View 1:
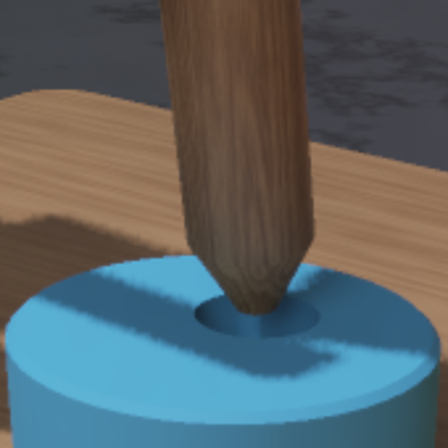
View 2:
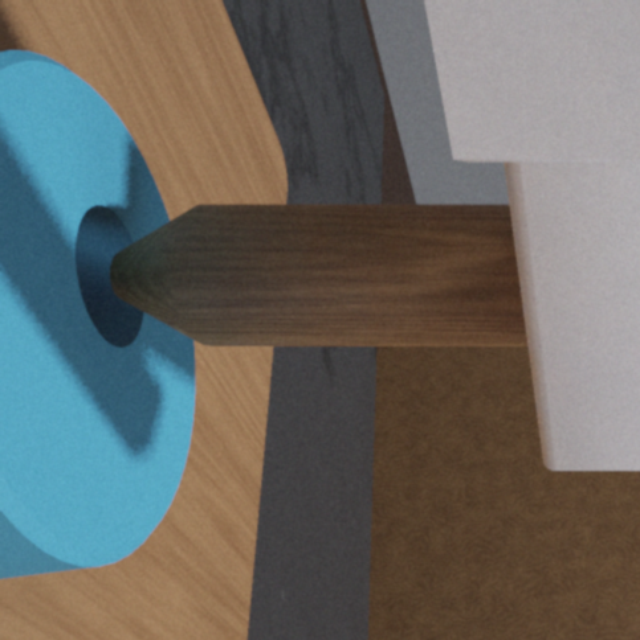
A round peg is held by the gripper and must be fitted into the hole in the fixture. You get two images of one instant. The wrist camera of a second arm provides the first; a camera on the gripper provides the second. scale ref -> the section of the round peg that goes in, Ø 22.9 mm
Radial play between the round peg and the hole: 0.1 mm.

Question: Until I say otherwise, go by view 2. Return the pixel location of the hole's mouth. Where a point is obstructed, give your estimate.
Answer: [112, 276]
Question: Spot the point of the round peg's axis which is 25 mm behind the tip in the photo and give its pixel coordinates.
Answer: [277, 275]
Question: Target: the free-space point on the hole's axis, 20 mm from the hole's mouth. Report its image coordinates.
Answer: [239, 264]
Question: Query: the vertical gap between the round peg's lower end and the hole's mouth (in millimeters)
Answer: 1.7
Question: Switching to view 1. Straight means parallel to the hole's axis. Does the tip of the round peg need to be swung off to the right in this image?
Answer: No.
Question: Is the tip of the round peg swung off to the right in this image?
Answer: Yes.
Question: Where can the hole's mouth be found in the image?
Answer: [257, 314]
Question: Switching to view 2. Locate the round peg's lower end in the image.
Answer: [123, 275]
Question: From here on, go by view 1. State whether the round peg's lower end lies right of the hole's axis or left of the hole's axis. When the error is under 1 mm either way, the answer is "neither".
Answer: neither
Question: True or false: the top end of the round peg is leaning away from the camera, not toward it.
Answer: False
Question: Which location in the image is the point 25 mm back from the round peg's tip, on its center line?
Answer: [245, 176]
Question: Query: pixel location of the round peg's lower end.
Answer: [257, 305]
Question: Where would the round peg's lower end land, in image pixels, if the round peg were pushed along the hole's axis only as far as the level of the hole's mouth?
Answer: [257, 314]
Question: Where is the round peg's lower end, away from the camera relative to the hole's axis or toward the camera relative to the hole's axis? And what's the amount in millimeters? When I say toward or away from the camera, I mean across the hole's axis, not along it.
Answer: 0.0 mm
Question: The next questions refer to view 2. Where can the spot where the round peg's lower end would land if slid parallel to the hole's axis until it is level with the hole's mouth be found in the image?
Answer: [112, 276]
